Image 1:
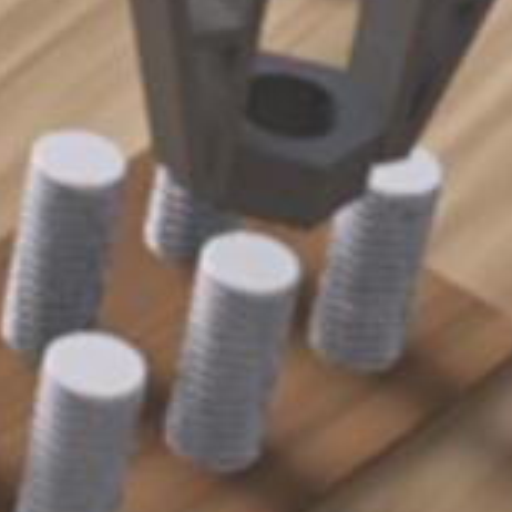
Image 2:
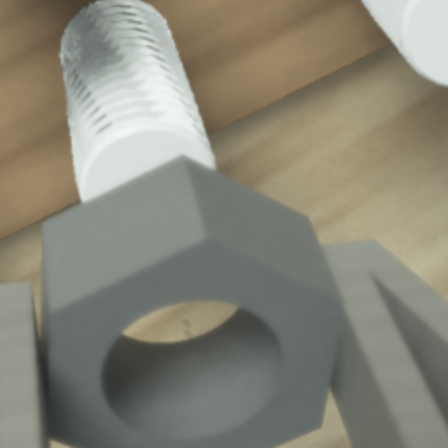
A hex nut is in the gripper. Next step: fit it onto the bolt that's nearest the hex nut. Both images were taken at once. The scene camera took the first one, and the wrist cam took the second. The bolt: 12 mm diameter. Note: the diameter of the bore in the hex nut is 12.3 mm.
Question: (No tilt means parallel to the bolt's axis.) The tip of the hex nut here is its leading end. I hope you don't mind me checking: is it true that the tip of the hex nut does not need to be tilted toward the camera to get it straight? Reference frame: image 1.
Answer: No
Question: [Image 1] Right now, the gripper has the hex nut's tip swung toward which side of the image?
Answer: Left
